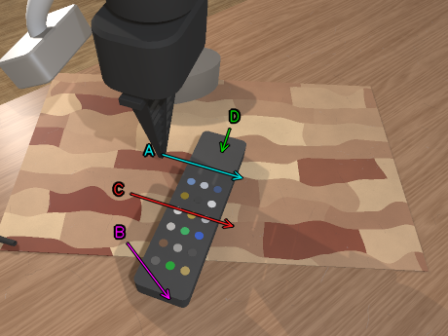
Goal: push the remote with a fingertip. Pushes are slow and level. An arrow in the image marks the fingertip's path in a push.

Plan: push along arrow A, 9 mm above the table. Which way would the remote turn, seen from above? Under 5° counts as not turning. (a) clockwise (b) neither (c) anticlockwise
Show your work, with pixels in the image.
The push goes from (162, 154) to (241, 177).
In the image, it goes mostly right.
The center of mass is at (196, 209).
The push's line passes above the center of mass.
Pushing right, above the center of mass, turns it clockwise.
Answer: a
